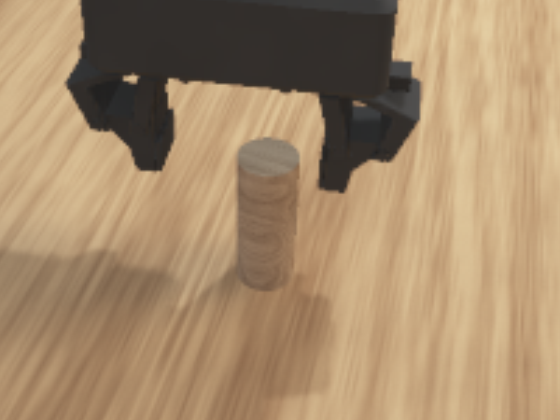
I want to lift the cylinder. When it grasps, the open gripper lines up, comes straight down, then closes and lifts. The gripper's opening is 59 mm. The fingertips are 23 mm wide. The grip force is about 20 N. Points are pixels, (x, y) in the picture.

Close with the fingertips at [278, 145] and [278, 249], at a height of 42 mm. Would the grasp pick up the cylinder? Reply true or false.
true
